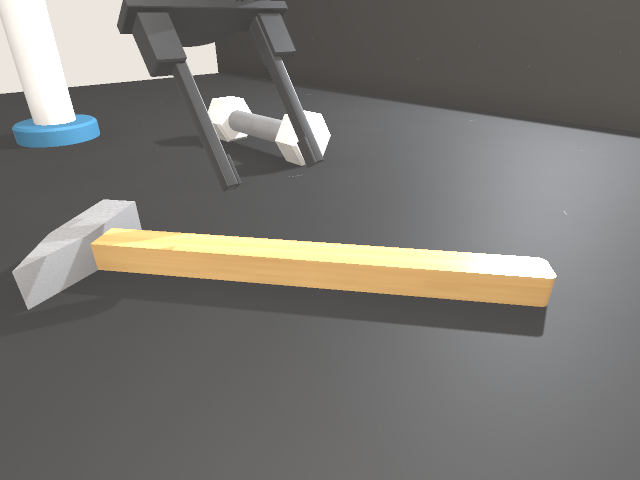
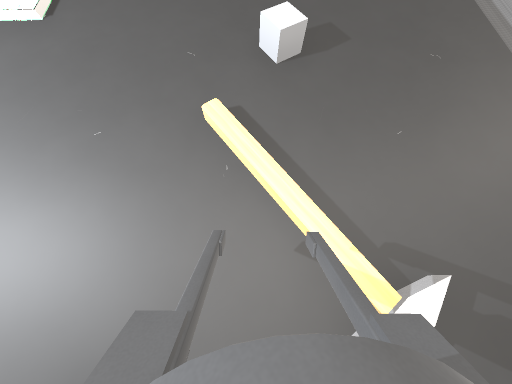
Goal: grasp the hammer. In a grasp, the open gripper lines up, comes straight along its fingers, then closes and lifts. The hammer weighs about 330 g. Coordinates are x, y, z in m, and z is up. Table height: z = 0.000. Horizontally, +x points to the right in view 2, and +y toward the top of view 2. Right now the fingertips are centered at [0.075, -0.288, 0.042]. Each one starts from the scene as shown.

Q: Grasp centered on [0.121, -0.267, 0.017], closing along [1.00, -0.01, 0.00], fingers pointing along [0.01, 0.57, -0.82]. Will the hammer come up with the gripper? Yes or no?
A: No

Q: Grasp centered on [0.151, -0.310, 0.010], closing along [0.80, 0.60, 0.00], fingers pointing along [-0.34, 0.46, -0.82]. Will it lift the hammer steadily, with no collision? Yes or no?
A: Yes

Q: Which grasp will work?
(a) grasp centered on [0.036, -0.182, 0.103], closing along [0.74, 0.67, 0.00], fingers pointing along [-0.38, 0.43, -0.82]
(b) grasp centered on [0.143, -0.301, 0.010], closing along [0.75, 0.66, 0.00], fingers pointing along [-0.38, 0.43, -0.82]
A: (b)
